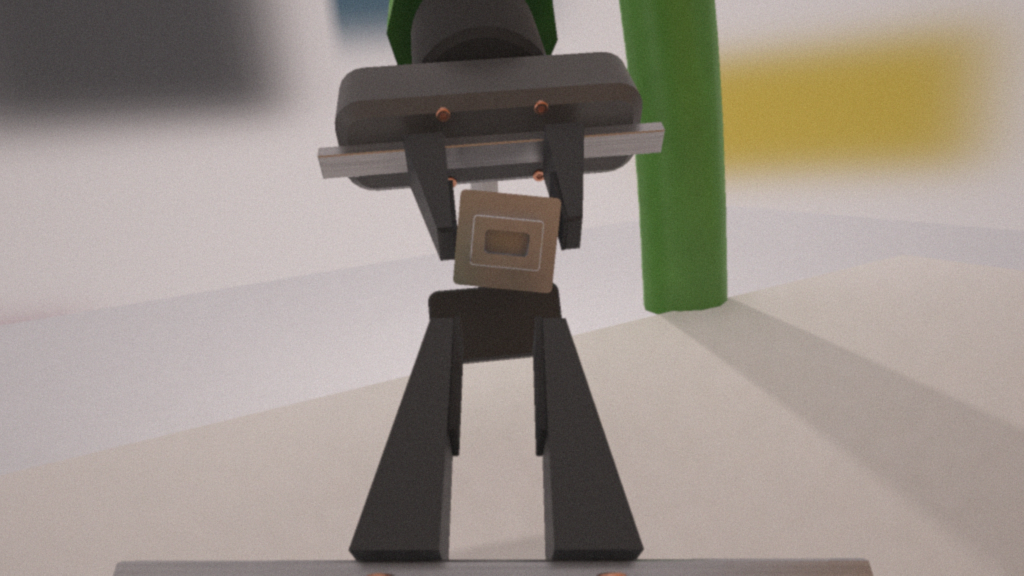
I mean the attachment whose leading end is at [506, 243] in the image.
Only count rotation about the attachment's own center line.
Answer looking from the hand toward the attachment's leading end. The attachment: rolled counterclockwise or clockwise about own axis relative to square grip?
Counterclockwise
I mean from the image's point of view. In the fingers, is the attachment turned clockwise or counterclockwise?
Clockwise
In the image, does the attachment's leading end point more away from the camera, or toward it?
Toward
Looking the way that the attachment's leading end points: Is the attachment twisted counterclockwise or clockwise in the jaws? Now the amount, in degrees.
10 deg counterclockwise
